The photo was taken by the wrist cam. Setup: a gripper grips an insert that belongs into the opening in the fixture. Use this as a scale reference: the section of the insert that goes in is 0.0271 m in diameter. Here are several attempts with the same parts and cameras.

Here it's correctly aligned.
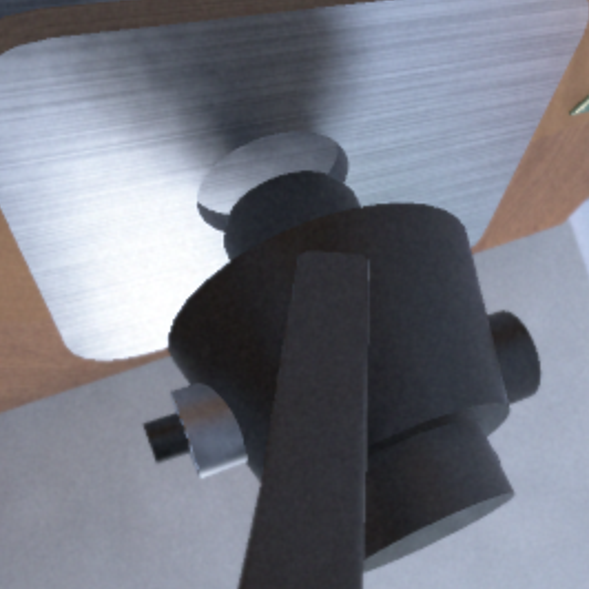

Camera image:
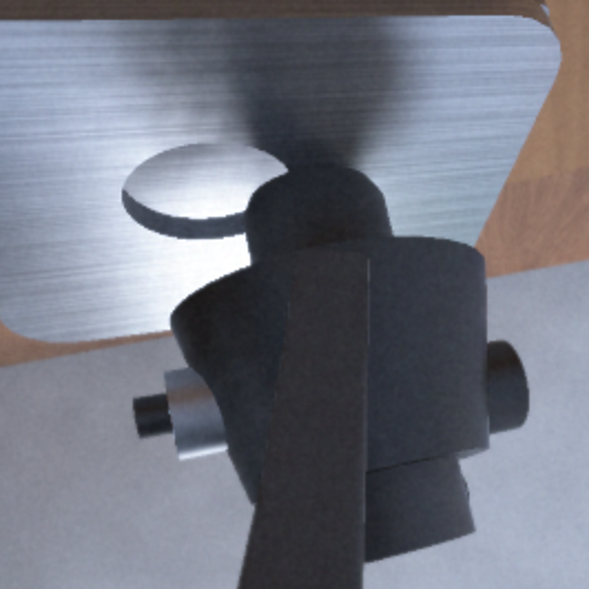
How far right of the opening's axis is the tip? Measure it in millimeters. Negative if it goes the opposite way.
18

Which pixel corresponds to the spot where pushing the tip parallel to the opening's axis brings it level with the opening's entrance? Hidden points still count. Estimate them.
[307, 180]

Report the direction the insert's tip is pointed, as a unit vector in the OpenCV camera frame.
[-0.24, -0.95, 0.19]

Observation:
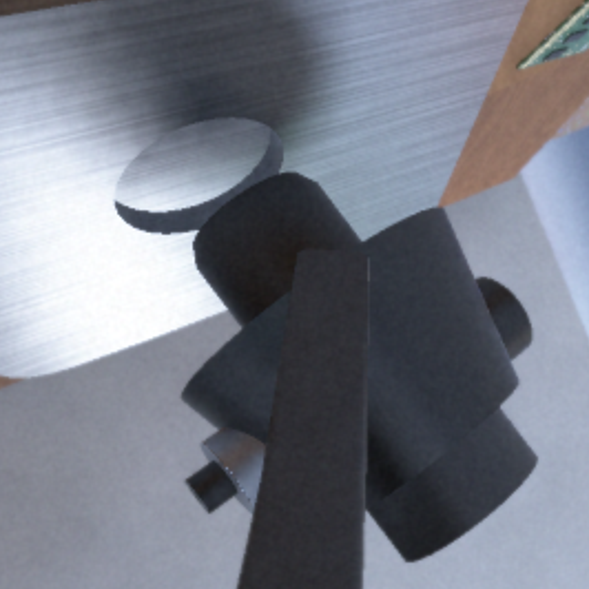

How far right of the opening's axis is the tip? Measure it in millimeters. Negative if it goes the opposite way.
4

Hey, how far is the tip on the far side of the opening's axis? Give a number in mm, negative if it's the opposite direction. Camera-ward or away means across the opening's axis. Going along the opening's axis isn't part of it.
6

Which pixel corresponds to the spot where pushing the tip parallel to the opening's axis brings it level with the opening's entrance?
[233, 185]

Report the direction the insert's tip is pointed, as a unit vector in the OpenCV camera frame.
[-0.60, -0.80, -0.01]

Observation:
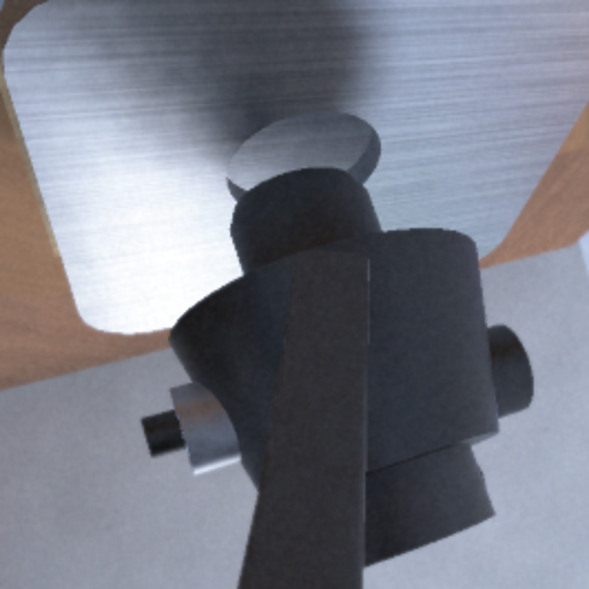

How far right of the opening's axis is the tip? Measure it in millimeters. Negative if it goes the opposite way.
-4

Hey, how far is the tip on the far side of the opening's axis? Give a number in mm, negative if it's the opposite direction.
-1

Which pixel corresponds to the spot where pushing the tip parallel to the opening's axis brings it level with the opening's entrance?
[285, 172]

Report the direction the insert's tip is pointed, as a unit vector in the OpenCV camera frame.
[-0.34, -0.92, 0.17]

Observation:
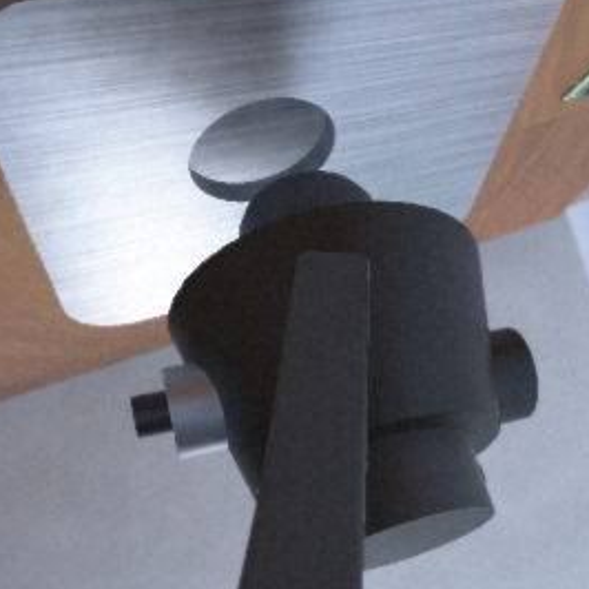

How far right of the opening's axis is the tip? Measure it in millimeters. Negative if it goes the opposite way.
3

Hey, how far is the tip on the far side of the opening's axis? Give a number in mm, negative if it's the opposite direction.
-1

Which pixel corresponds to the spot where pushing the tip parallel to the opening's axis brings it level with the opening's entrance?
[275, 147]

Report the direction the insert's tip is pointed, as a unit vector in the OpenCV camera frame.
[-0.32, -0.86, 0.39]

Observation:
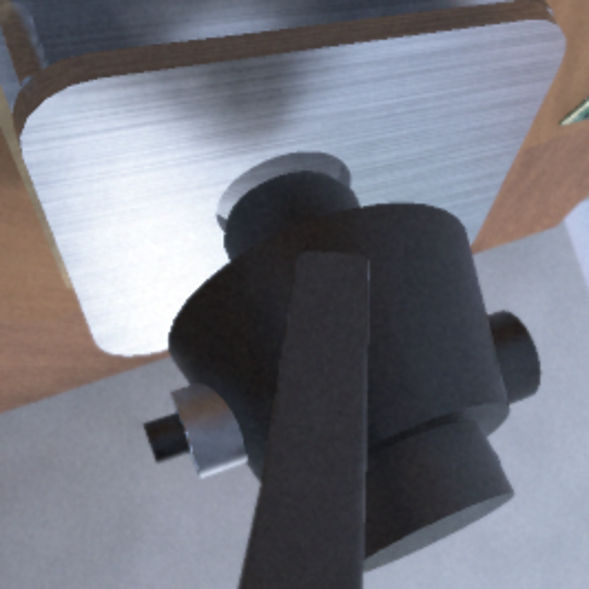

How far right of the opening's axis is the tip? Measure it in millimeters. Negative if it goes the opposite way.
-1

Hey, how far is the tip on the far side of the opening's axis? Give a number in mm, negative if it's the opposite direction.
-16

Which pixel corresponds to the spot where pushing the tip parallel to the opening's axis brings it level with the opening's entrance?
[263, 161]

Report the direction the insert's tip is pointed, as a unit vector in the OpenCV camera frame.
[-0.43, -0.85, 0.30]

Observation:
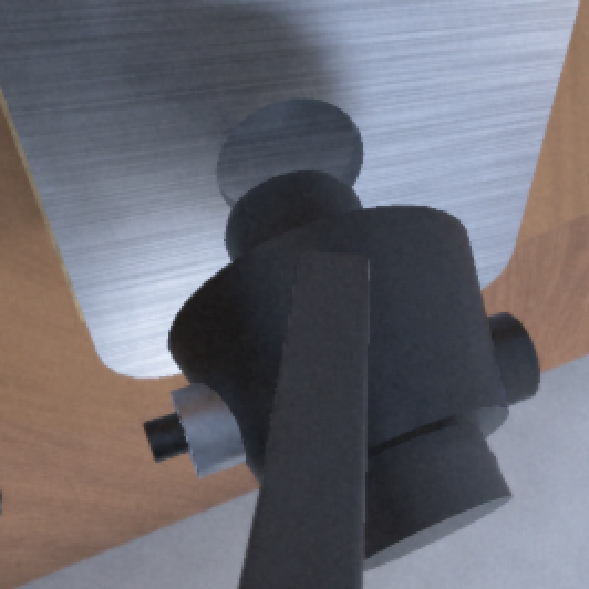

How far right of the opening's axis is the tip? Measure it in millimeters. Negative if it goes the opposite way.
-5

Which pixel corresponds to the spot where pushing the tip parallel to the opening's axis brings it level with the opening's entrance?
[269, 175]

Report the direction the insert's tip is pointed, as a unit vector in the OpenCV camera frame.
[-0.42, -0.86, 0.29]

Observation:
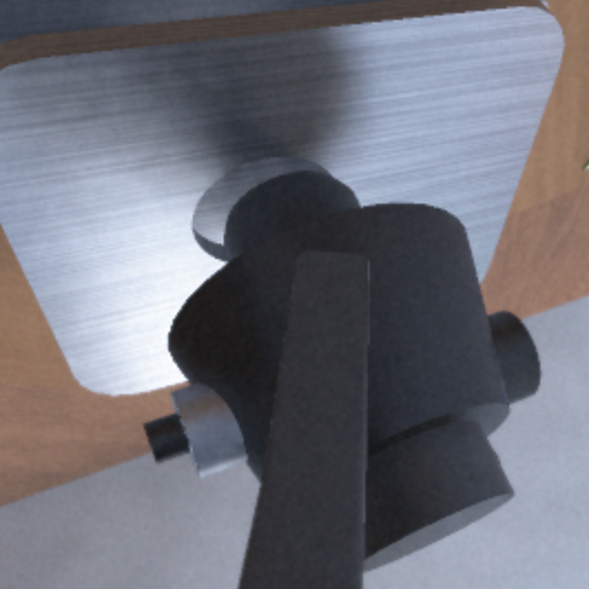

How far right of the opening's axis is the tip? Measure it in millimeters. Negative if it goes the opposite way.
3

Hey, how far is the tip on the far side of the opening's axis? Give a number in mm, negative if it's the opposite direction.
-6

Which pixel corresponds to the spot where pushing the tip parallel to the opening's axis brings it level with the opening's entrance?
[276, 188]

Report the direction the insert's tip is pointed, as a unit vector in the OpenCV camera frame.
[-0.43, -0.85, 0.30]
